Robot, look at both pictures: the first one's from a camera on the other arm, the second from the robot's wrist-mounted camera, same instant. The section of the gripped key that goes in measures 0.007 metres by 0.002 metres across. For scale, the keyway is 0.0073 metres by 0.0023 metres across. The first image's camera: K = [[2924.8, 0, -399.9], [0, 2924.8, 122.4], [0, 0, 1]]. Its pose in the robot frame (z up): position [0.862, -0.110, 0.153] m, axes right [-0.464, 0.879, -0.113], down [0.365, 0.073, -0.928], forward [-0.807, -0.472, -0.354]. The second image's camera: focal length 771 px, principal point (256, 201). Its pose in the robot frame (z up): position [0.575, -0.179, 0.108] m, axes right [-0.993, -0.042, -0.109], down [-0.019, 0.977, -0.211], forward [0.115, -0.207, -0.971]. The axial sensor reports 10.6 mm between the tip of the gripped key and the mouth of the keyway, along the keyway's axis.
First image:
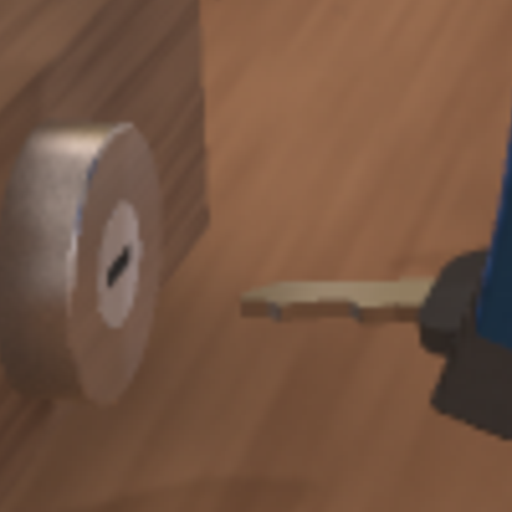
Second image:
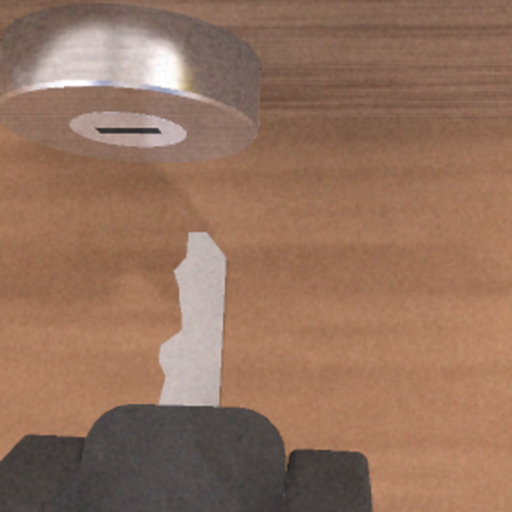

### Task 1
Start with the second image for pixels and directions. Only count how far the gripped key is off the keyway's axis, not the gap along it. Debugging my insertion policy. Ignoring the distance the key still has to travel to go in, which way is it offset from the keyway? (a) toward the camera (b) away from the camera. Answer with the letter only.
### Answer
b

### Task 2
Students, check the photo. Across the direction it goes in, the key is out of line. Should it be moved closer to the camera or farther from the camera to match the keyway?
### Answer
Closer

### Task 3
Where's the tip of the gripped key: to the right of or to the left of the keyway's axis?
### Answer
Right

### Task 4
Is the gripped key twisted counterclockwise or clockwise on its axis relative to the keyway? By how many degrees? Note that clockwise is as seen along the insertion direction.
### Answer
1° clockwise

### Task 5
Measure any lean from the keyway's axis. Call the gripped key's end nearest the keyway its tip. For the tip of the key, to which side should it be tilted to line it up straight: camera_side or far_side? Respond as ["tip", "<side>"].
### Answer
["tip", "camera_side"]

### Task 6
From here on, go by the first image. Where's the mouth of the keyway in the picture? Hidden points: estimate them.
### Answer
(119, 265)

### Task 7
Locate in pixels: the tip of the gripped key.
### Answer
(243, 305)

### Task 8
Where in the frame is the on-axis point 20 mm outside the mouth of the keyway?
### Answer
(312, 285)

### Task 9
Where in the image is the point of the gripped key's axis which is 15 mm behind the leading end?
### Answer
(387, 302)

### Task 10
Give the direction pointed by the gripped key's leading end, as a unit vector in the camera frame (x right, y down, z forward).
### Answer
[-0.87, 0.05, 0.50]

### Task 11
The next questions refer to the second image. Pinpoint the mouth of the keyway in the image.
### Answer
(128, 130)

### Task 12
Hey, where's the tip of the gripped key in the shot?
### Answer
(198, 234)

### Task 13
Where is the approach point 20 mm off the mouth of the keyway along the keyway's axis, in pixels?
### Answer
(114, 309)

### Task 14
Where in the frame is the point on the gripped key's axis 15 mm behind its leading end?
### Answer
(190, 364)

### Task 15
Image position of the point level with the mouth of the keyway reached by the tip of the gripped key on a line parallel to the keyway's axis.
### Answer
(203, 147)

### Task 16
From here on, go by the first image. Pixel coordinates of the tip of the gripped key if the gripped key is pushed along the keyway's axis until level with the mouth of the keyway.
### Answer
(144, 294)

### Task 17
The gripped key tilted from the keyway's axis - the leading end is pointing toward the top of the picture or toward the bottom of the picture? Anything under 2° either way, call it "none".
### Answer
Down

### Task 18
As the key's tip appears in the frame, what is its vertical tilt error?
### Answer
Tip tilted down

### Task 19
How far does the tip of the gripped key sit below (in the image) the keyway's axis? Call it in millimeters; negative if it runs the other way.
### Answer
+3

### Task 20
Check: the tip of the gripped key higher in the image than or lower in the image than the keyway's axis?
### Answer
Lower
